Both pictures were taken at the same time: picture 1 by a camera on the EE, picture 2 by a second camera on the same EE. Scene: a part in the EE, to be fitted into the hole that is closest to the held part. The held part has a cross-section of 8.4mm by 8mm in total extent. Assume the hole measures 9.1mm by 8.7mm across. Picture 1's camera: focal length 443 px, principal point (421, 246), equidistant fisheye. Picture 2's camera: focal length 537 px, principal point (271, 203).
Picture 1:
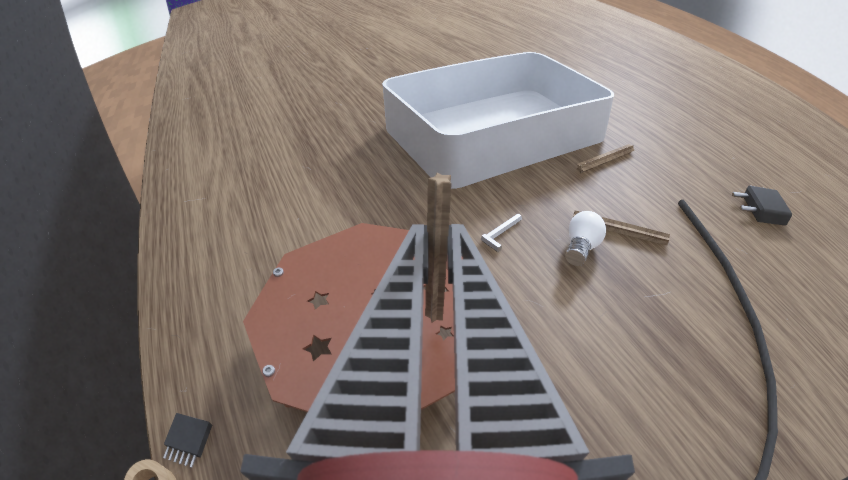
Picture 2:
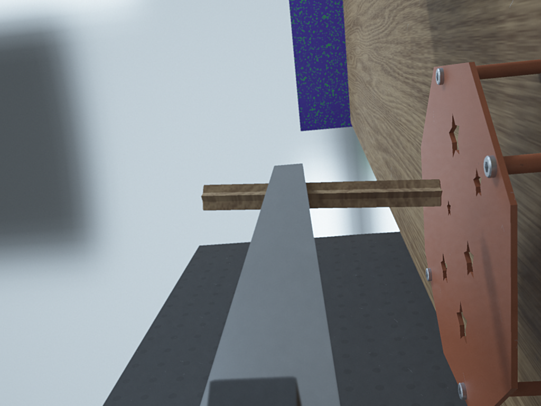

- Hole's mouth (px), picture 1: (445, 332)
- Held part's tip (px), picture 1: (434, 316)
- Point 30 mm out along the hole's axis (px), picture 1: (445, 291)
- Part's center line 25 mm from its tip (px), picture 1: (436, 278)
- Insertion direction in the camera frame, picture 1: [0.03, 0.72, 0.70]
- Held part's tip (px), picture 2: (440, 193)
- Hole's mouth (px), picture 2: (477, 183)
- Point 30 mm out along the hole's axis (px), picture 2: (374, 191)
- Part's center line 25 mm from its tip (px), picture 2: (357, 195)
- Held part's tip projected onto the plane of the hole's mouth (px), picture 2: (474, 190)
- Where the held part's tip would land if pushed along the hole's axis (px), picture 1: (434, 329)
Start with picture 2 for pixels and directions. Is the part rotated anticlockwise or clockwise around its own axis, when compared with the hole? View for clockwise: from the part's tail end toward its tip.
Clockwise
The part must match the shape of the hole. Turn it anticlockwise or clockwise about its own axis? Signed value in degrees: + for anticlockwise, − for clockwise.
9.2
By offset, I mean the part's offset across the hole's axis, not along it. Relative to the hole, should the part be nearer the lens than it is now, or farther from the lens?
Nearer
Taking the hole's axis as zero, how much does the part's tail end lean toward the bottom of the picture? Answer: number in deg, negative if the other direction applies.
-3.3
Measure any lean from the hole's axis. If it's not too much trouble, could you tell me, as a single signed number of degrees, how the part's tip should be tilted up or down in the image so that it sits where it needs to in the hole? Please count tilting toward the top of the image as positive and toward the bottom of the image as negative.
+3.3°
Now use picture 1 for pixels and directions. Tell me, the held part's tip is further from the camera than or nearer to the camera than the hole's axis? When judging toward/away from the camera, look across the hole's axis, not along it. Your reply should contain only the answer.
Further
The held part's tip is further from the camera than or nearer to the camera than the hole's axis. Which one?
Further
